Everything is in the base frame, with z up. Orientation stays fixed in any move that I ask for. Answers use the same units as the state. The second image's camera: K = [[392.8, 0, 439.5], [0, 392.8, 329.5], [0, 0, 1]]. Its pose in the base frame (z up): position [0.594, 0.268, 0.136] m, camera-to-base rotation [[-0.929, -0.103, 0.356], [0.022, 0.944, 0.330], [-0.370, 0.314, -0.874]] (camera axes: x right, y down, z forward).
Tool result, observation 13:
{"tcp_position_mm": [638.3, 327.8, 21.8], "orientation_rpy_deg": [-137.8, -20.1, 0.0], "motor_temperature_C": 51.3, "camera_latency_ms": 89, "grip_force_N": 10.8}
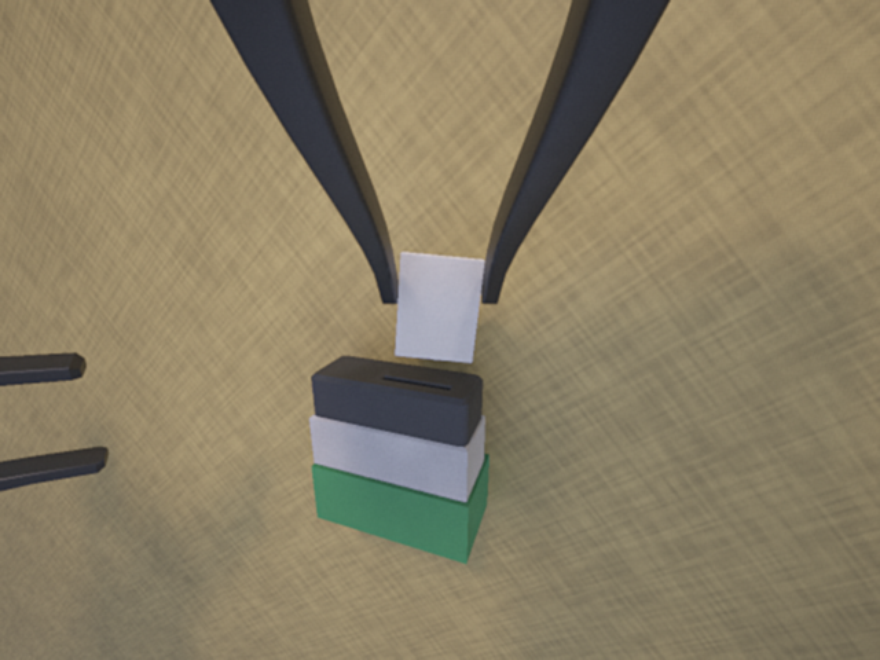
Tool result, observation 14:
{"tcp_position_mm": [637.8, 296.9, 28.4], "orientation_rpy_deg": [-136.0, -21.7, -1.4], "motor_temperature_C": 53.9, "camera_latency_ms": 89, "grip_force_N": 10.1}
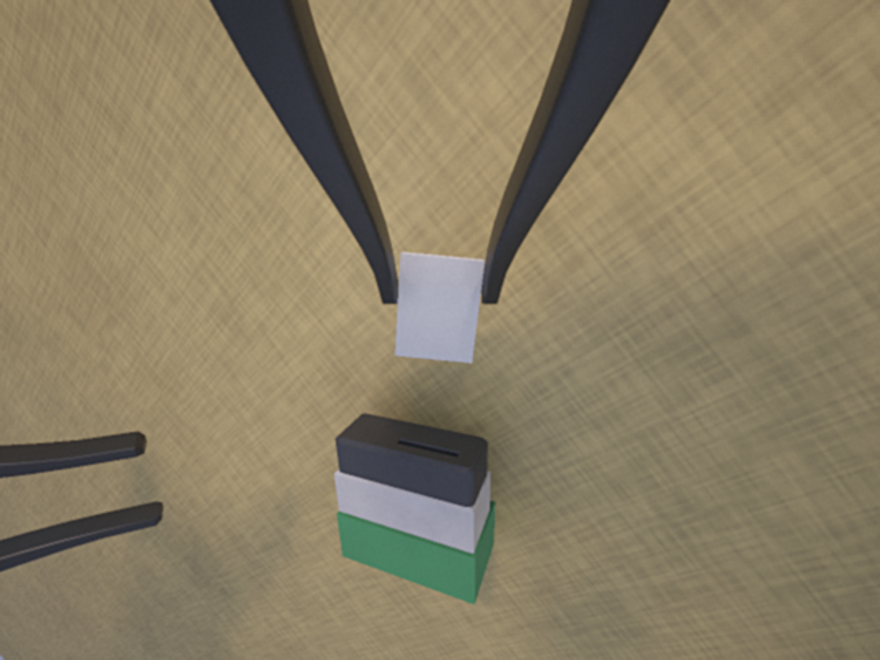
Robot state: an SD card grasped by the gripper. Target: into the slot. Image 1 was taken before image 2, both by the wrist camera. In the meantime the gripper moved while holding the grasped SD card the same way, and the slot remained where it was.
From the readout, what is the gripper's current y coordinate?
296.9
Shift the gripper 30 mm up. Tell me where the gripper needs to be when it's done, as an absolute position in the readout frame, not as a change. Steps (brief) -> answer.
Now at [637.8, 296.9, 28.4]
Move by [0.0, 0.0, 30.0]
x: 637.8 + 0.0 = 637.8
y: 296.9 + 0.0 = 296.9
z: 28.4 + 30.0 = 58.4
Answer: [637.8, 296.9, 58.4]
